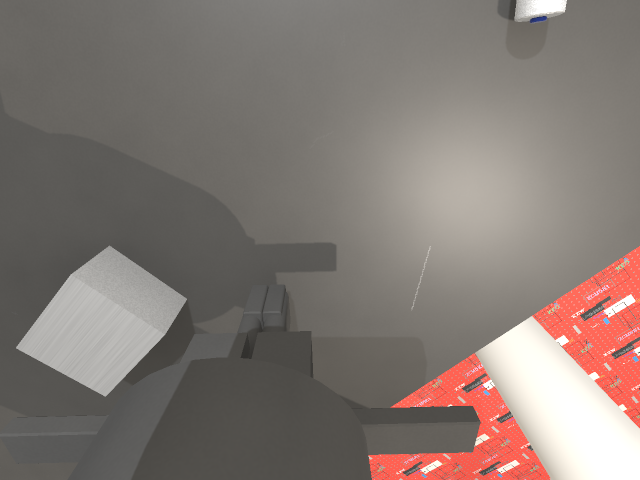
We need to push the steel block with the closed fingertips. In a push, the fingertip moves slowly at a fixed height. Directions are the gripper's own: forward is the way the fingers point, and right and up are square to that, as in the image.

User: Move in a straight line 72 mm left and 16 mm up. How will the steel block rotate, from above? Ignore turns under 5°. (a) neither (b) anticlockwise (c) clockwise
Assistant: b

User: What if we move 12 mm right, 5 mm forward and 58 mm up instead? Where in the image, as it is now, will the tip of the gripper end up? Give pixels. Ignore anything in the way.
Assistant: [290, 179]

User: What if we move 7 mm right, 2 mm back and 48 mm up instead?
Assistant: [276, 210]
